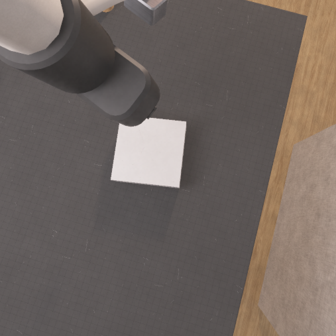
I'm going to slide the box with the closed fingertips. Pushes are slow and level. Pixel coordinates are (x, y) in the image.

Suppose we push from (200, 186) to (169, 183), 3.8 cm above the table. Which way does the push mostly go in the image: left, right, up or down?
left

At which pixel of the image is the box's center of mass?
(150, 152)

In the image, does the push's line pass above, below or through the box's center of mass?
Below it

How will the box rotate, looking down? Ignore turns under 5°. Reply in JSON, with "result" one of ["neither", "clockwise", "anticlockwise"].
{"result": "clockwise"}
